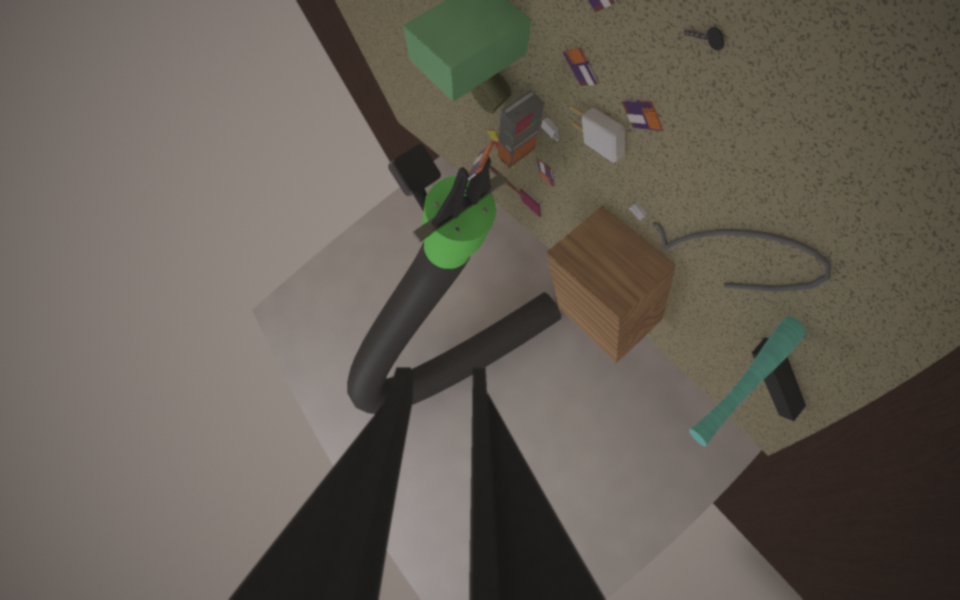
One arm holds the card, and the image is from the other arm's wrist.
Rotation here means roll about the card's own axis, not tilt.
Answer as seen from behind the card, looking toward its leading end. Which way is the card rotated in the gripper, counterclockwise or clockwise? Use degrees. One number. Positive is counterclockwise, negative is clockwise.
-29

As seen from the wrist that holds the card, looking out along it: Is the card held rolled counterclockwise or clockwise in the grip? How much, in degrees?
clockwise, 29°
